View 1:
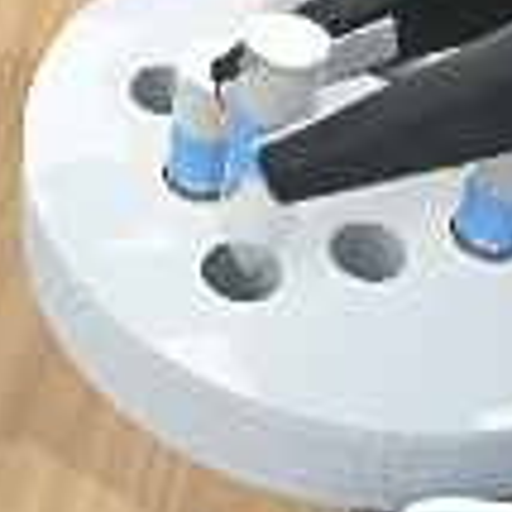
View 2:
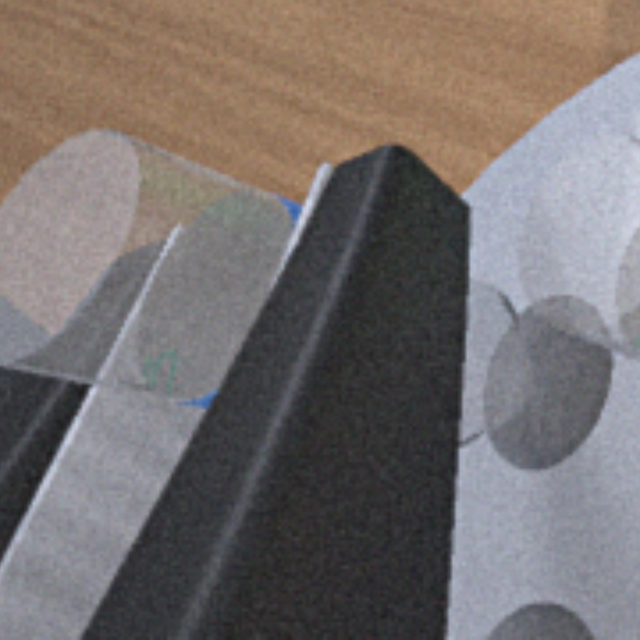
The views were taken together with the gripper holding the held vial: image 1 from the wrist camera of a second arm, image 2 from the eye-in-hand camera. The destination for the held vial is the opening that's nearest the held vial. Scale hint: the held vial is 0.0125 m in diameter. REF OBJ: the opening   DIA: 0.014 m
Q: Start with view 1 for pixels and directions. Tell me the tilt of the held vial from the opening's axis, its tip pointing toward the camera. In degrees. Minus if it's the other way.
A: 3
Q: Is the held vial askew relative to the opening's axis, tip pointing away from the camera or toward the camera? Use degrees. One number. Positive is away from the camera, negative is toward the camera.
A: -3
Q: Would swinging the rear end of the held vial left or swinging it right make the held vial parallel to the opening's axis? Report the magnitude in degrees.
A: 0°
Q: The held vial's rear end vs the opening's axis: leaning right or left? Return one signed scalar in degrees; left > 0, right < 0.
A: 0
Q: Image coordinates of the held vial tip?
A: (248, 265)
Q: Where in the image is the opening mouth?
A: (242, 271)
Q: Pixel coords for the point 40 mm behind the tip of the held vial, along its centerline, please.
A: (281, 80)
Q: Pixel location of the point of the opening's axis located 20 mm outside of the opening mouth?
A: (255, 188)
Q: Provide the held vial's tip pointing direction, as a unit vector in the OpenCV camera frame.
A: [-0.05, 0.58, 0.82]
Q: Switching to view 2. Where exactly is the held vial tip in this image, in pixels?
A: (533, 386)
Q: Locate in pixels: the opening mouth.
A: (546, 378)
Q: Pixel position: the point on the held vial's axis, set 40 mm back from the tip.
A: (166, 275)
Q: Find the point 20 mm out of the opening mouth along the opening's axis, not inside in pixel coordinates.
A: (390, 325)
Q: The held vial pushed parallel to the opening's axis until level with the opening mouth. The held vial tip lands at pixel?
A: (543, 389)
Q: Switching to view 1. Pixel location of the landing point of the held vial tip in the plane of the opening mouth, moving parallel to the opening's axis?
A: (247, 271)
